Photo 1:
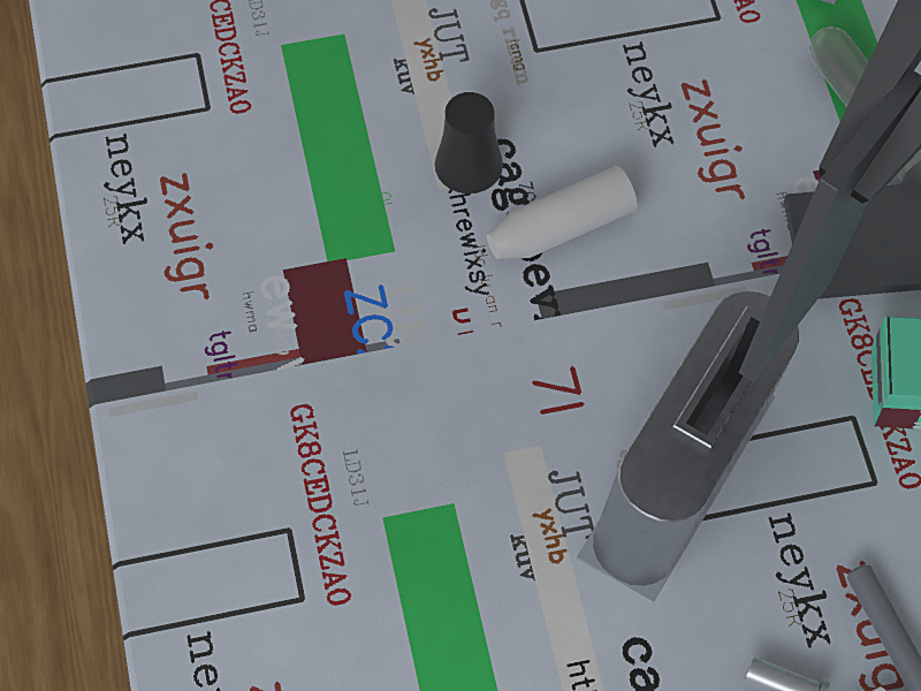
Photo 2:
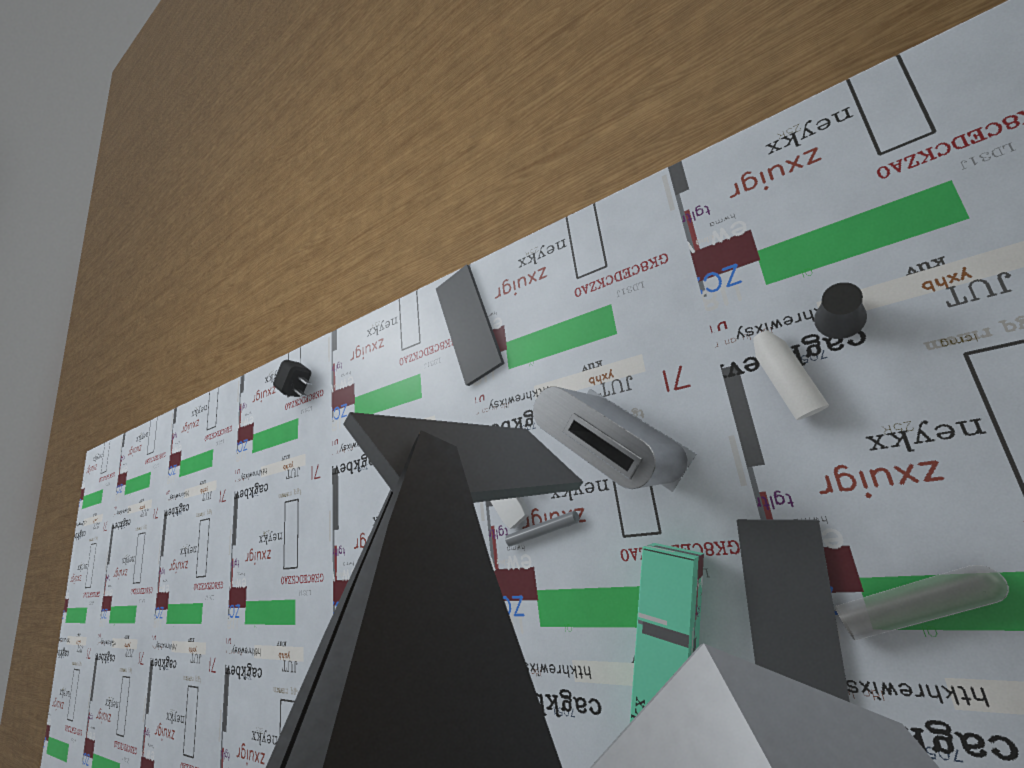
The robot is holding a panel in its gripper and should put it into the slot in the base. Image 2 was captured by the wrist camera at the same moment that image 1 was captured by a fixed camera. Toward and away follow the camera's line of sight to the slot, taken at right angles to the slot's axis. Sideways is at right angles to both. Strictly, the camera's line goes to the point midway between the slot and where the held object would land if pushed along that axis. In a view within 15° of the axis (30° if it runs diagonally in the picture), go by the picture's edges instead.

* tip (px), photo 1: (784,327)
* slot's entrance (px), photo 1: (729,375)
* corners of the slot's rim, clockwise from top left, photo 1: (750,316), (771,328), (707,435), (685,423)
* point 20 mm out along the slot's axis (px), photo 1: (743,343)
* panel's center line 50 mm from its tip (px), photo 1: (828,229)
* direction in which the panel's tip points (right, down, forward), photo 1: [-0.05, 0.43, 0.90]
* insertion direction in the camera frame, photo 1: [-0.06, 0.42, 0.91]
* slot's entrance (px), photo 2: (599,444)
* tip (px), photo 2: (551,458)
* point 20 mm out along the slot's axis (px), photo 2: (580,443)
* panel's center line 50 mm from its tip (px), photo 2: (478,458)
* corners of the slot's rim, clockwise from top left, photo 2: (573,419), (634,460), (627,471), (567,430)
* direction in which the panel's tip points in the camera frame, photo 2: [0.57, 0.13, 0.81]
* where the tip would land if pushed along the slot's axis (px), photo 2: (591,457)
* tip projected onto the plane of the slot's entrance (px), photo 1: (754,390)
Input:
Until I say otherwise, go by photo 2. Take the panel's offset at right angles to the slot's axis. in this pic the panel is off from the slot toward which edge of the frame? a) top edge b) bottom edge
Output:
b
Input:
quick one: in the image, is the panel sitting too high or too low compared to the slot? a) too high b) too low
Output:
b
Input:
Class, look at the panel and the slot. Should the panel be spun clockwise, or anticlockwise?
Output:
anticlockwise
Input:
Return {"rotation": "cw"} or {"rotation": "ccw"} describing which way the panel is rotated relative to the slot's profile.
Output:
{"rotation": "cw"}
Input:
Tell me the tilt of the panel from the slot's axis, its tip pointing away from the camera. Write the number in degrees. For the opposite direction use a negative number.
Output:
1
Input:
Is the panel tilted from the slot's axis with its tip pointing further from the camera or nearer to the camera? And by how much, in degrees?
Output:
further, 1 deg
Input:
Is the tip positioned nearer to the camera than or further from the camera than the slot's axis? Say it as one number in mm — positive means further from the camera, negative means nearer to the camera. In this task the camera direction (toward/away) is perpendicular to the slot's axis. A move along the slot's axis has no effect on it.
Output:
4
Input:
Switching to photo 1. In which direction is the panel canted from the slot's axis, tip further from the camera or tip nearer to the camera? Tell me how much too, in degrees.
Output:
nearer, 1 deg
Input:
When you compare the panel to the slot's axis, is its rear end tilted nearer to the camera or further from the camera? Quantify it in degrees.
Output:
further, 1 deg
